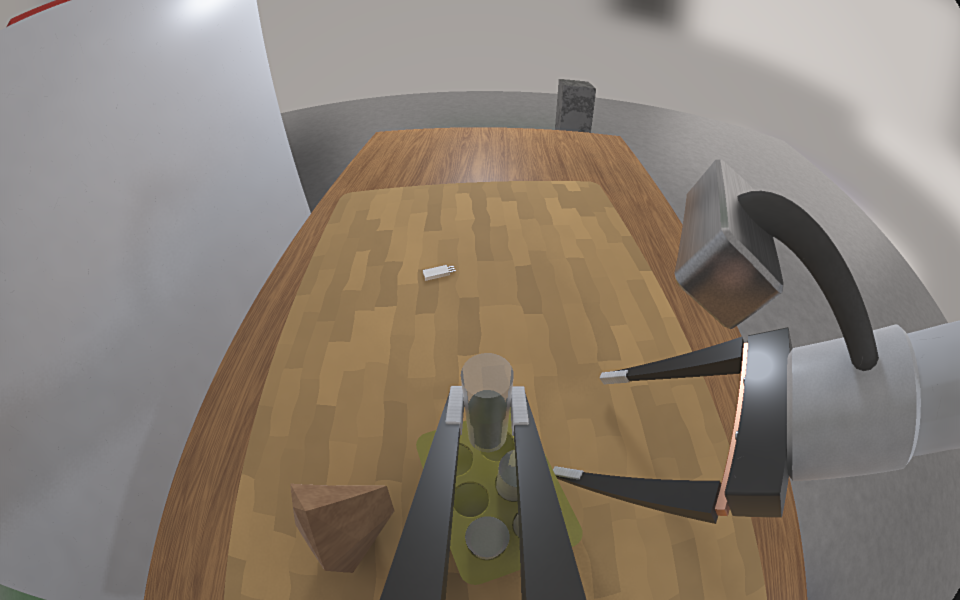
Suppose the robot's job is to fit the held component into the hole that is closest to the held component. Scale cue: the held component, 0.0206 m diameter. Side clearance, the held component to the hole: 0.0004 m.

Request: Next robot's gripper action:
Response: Move the held component 6 mm right and 5 mm to the far side. Then guide it straight in.
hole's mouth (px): (497, 444)
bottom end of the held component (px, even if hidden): (487, 435)
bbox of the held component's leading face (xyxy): [470, 420, 504, 451]
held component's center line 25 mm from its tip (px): (487, 416)
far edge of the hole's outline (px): (497, 429)
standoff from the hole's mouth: 29 mm
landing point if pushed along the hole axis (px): (487, 451)
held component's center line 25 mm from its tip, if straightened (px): (487, 416)
